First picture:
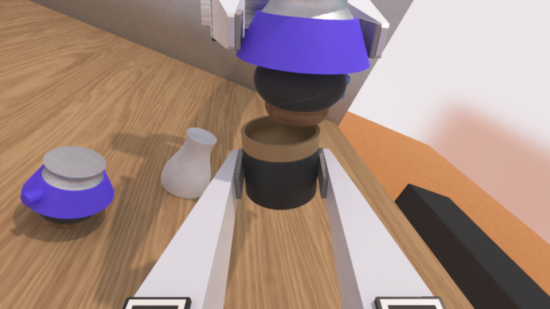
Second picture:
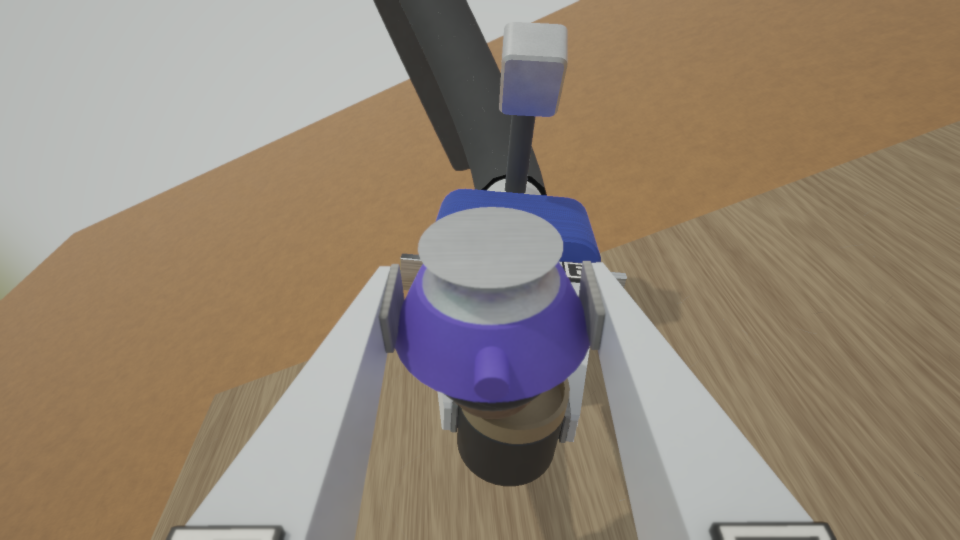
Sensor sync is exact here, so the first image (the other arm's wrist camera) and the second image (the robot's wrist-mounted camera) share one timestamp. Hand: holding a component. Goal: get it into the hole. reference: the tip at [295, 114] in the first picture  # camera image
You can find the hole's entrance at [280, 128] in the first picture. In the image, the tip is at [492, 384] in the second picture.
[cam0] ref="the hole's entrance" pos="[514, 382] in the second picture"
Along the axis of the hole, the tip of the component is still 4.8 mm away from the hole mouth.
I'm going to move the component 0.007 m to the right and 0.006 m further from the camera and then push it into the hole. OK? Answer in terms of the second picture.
No. Tilt the component's tail end 5 degrees to the right, pivoting on its tip. Then make that move, and push it straight in.
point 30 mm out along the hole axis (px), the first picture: [279, 64]
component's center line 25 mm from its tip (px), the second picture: [491, 328]
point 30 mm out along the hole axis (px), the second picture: [524, 318]
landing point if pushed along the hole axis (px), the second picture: [491, 393]
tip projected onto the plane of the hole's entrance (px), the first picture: [295, 123]
